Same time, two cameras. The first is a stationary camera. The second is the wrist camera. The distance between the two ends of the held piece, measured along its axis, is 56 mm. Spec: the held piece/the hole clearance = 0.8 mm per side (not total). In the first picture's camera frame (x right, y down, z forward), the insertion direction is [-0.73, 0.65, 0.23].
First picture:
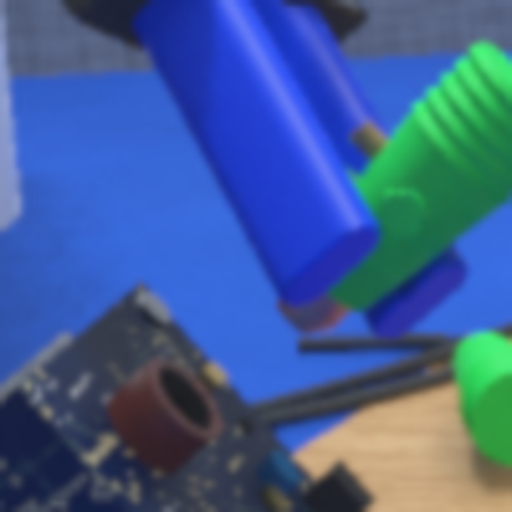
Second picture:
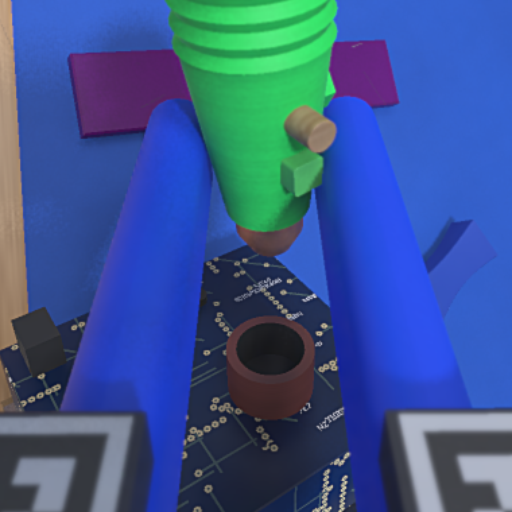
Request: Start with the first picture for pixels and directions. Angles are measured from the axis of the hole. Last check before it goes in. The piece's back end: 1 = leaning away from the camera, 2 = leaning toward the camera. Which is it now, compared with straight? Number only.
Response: 1

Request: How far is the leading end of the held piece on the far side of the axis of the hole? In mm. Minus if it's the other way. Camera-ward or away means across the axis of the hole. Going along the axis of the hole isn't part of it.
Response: -1.3

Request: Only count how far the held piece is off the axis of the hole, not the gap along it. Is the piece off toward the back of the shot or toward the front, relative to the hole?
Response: Toward the front

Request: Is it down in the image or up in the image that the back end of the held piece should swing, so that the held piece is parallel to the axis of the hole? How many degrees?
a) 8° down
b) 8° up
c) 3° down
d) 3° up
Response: c
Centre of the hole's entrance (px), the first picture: [185, 397]
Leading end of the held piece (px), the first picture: [292, 318]
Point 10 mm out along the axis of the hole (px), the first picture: [227, 361]
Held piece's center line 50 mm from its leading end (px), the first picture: [504, 112]
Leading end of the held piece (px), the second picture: [270, 241]
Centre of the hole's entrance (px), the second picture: [270, 347]
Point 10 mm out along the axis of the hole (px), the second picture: [270, 309]
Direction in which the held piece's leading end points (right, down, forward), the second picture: [0.07, 0.79, 0.60]
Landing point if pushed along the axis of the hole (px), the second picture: [271, 339]
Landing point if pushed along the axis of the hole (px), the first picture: [190, 407]

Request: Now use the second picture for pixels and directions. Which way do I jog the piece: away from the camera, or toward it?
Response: toward

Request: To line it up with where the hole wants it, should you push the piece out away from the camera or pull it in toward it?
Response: Pull in
